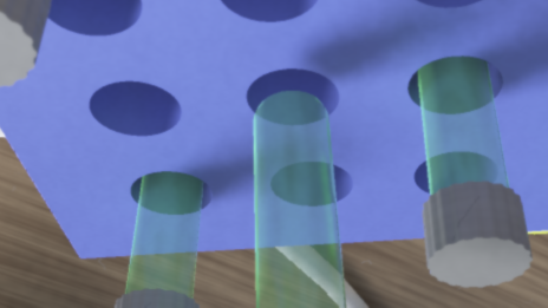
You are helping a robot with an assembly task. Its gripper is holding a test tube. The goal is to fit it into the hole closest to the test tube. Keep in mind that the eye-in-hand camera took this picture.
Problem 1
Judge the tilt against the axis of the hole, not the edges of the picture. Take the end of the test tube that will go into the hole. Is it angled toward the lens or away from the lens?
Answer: Away from the lens

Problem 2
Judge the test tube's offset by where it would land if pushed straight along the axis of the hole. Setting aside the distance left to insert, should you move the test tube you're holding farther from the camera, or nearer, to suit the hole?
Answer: Farther

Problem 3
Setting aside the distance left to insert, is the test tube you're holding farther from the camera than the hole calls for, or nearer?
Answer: Nearer

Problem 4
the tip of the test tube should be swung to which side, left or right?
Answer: right

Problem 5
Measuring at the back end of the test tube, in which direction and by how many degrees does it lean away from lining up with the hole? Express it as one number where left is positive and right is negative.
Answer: -3°

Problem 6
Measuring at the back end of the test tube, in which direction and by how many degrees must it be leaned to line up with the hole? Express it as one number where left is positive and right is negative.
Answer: +3°
